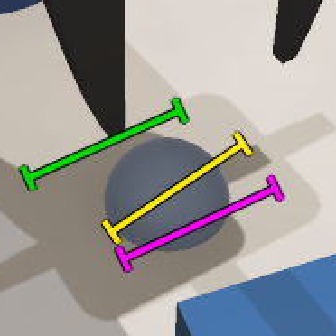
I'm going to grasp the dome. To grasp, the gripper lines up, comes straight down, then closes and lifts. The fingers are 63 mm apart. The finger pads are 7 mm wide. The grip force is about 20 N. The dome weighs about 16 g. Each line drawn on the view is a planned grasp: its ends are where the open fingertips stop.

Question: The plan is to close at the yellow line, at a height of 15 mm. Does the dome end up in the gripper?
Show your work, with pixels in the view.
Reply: Open fingertips: (111, 231) and (242, 143)
Way in: clear.
The fingers overlap it by 8 mm from their tips.
They meet a corner or a slope.
That's too steep for friction to hold.
Answer: No
